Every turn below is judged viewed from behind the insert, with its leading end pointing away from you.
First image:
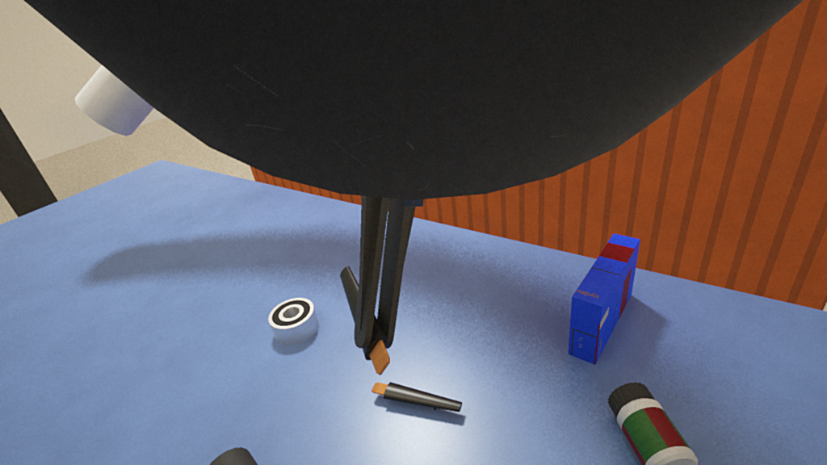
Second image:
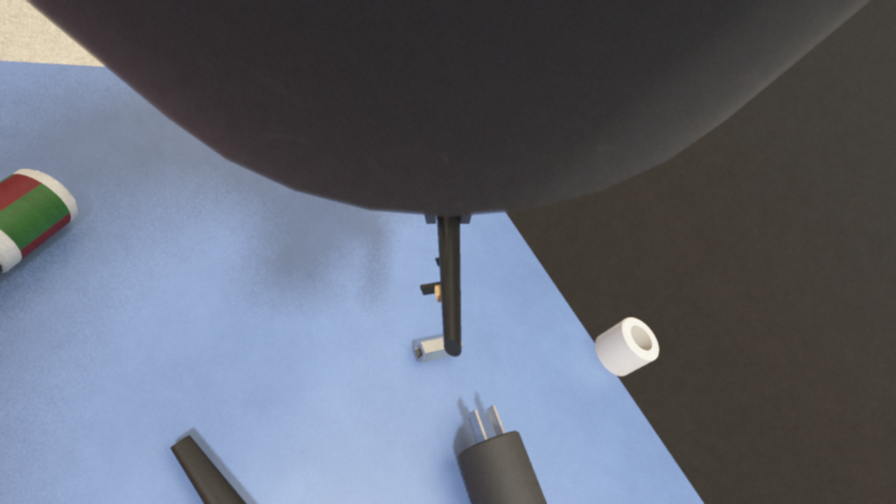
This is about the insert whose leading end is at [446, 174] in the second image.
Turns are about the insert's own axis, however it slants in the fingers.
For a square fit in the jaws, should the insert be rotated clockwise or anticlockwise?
clockwise
